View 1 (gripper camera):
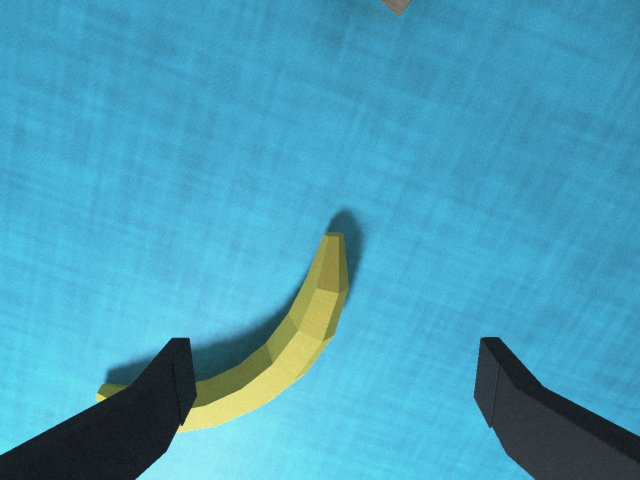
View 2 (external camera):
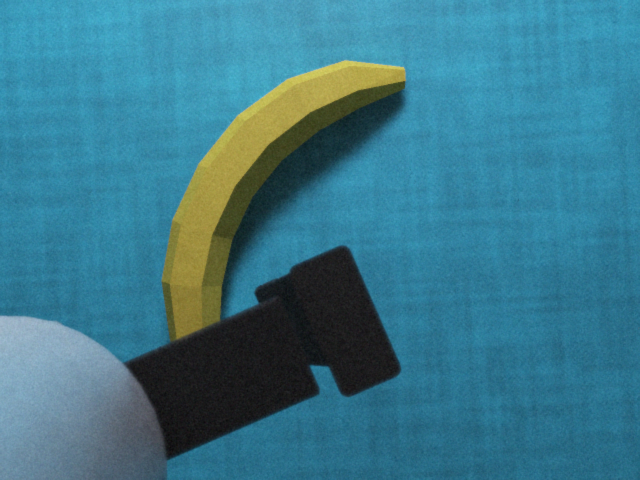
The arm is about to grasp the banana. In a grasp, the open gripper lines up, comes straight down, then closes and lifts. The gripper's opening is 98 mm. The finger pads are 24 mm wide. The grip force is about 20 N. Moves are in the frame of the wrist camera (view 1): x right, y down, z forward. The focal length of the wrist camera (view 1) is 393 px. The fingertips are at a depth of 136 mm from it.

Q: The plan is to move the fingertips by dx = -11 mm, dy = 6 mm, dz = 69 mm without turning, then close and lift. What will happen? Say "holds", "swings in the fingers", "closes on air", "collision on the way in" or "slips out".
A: slips out

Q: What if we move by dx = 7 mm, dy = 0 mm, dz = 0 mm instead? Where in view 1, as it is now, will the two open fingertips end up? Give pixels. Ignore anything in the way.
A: [213, 367] and [497, 367]

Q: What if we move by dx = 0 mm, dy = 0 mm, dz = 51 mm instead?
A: [227, 333] and [433, 332]

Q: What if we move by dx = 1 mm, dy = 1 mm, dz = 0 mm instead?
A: [196, 369] and [479, 370]

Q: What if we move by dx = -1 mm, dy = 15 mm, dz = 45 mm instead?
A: [222, 367] and [435, 368]

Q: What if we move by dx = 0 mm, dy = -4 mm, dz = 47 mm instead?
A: [226, 325] and [435, 325]

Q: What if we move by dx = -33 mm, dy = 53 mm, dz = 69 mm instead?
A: [173, 425] and [360, 427]

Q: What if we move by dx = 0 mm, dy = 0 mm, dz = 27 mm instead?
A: [214, 346] and [450, 346]
